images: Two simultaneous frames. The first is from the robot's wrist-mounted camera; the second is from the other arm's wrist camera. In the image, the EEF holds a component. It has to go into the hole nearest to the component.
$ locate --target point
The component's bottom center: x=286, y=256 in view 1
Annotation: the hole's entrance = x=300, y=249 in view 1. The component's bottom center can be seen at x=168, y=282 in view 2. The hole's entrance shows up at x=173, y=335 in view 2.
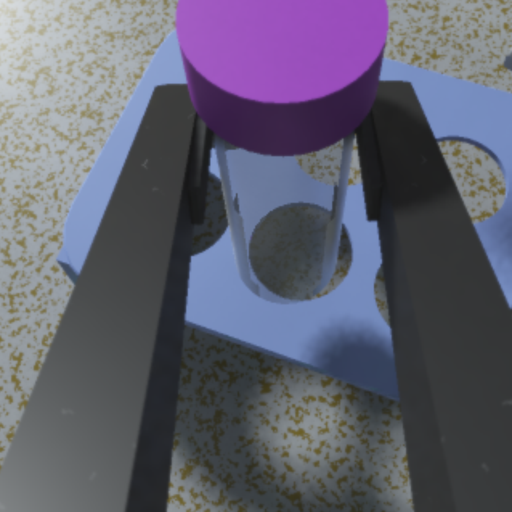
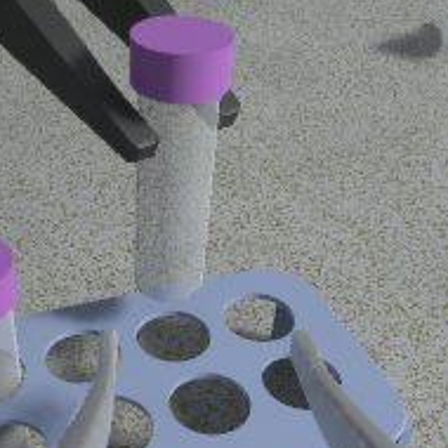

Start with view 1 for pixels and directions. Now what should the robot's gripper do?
Shift the component 3 mm right and 6 mm away from the camera. Then push it straight in.
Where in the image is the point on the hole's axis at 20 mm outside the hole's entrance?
x=302, y=205
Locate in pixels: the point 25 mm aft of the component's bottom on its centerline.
x=285, y=192
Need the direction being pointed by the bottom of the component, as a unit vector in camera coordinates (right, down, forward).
[0.00, 0.51, 0.86]
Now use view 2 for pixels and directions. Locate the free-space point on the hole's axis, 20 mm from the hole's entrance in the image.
x=177, y=277
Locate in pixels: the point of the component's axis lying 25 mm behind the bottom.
x=172, y=202
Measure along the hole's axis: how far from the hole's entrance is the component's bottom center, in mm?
13 mm
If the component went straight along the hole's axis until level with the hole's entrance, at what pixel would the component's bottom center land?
x=166, y=318
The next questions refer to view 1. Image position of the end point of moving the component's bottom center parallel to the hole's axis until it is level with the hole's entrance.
x=286, y=281
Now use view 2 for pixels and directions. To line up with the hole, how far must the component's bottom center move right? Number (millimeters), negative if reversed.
2
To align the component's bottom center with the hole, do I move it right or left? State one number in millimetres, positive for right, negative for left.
2
